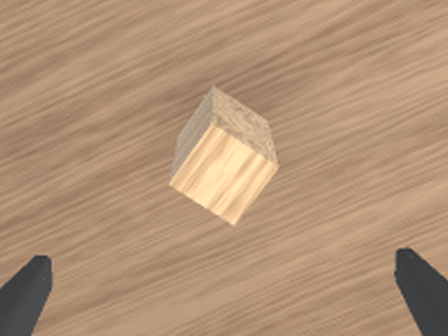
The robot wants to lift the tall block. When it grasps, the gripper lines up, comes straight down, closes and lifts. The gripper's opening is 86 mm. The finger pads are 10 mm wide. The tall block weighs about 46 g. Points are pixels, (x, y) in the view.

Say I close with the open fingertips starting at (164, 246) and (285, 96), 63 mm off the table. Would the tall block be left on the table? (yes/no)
no
